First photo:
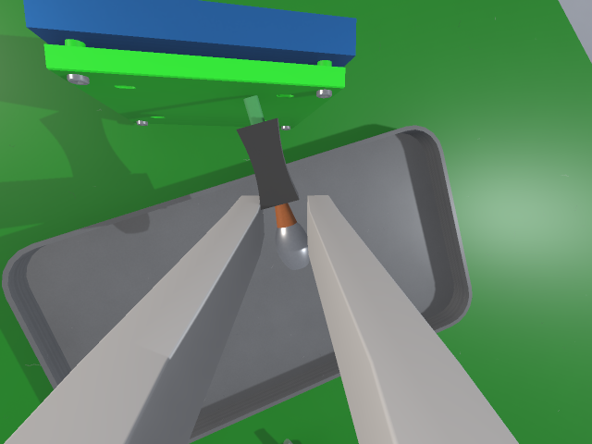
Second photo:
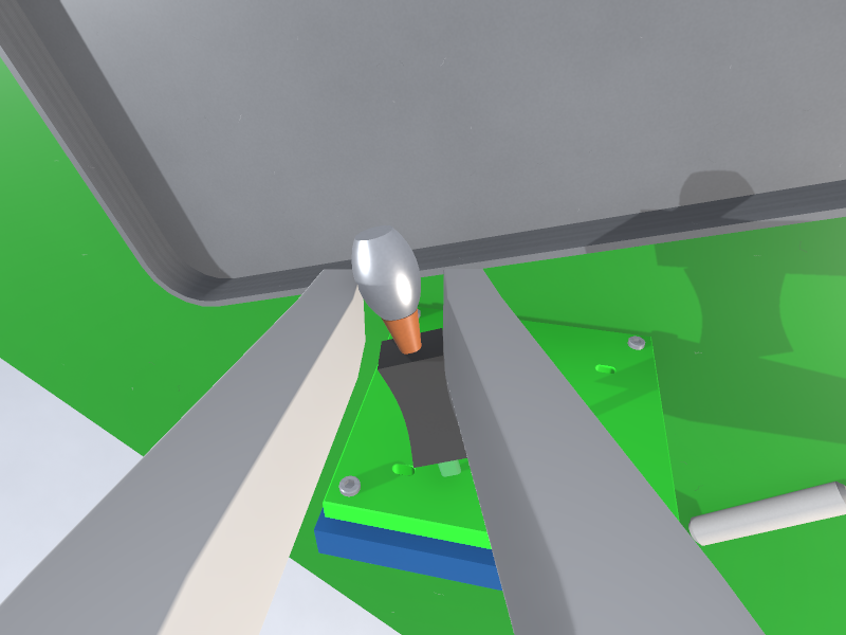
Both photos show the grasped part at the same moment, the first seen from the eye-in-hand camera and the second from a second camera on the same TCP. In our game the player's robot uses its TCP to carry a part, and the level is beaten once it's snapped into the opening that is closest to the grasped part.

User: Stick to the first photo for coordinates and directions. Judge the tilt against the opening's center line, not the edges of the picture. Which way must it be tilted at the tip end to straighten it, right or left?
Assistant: right

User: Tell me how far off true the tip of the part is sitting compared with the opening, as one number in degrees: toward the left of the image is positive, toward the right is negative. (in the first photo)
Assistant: 15°

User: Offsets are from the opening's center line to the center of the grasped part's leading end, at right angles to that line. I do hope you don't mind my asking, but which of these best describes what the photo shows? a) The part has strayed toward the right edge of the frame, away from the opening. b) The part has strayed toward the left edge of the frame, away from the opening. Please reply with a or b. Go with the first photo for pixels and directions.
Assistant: b

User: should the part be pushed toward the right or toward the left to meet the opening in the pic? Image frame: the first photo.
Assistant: toward the right

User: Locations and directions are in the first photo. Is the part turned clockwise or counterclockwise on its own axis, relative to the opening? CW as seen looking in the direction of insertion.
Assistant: counterclockwise

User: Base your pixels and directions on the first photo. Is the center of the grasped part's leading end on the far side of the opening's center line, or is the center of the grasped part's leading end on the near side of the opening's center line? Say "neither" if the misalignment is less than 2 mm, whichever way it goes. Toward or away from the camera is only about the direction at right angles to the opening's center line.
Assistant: neither

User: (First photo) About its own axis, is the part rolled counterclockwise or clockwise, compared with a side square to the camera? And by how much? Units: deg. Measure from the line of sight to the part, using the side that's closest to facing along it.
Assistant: Can't tell exactly from this view: probably between 0° and 31° counterclockwise. I'd look again from closer, or from another side.

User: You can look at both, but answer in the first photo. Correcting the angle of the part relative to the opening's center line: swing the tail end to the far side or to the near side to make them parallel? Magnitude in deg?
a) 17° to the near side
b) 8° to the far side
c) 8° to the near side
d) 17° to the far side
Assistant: c

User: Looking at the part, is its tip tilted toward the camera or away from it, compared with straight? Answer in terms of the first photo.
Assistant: toward
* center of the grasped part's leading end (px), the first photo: (250, 97)
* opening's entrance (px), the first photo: (285, 95)
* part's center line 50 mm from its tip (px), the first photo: (287, 225)
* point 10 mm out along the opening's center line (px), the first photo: (285, 124)
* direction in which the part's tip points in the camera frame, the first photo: [-0.26, -0.92, -0.28]
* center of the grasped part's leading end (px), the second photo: (451, 472)
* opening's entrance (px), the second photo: (403, 469)
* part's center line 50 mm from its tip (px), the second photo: (398, 309)
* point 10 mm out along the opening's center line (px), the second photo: (402, 445)
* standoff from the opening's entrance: 1 mm
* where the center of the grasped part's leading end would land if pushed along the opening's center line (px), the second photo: (451, 474)
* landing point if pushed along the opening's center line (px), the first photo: (250, 94)

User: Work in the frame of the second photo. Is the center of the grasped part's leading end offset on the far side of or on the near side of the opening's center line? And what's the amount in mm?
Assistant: near side, 1 mm

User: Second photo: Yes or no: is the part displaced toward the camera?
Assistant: Yes
